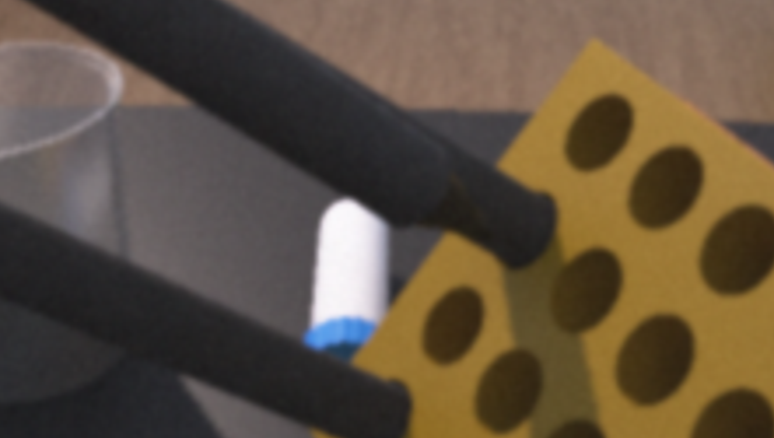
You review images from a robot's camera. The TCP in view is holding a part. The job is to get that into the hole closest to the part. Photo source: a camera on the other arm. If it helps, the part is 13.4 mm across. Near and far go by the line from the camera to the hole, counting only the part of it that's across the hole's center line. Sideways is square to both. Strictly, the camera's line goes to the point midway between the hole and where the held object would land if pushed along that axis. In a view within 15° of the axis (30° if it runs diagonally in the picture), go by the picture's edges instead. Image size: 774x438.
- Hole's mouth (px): (585, 290)
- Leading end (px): (490, 236)
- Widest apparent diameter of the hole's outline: 94 px
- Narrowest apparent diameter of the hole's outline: 64 px
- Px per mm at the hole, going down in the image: 6.1
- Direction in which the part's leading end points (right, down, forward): [0.66, 0.35, 0.67]
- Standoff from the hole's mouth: 26.6 mm
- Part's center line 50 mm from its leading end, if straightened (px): (232, 87)
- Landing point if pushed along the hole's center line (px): (599, 301)
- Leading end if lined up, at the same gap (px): (477, 225)
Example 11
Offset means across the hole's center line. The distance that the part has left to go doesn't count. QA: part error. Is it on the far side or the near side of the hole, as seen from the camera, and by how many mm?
Near side, 4.1 mm
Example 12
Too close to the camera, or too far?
Too close.
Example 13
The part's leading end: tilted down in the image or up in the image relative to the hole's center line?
Down
